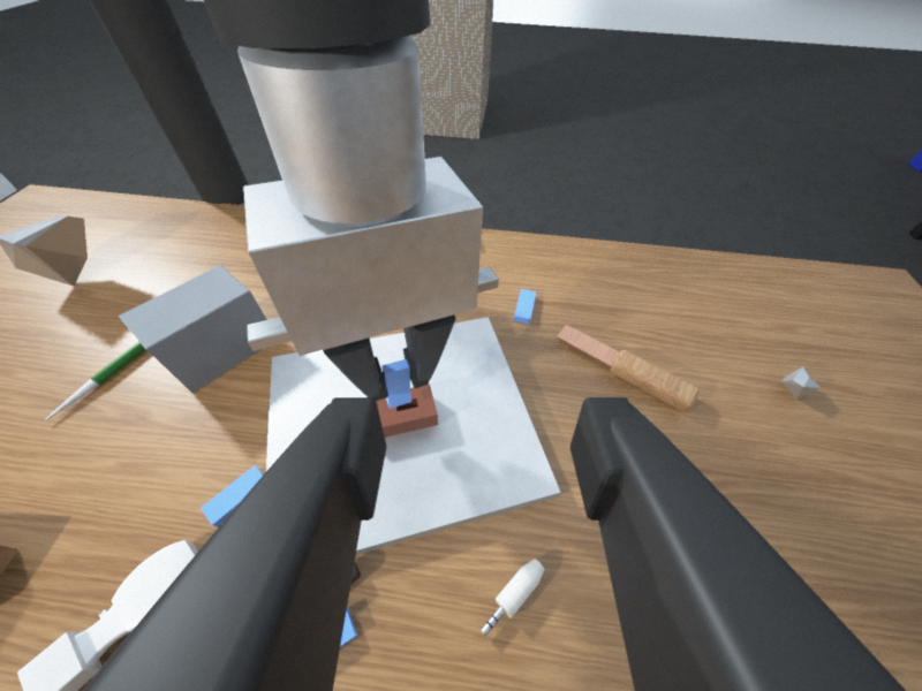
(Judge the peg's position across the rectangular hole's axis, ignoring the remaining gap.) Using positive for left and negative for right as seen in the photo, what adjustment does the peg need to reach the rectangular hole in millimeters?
-4.0 mm
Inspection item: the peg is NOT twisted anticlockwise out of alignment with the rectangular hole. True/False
False
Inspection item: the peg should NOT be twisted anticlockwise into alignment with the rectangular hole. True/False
True
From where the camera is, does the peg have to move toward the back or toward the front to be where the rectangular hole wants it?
back
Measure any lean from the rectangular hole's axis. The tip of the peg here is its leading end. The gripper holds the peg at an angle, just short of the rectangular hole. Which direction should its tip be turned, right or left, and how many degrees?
Right, 4 degrees
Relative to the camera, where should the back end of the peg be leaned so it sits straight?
Toward the camera
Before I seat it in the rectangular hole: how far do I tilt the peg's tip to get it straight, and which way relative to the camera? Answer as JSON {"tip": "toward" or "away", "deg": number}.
{"tip": "away", "deg": 3}
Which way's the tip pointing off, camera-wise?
Toward the camera.
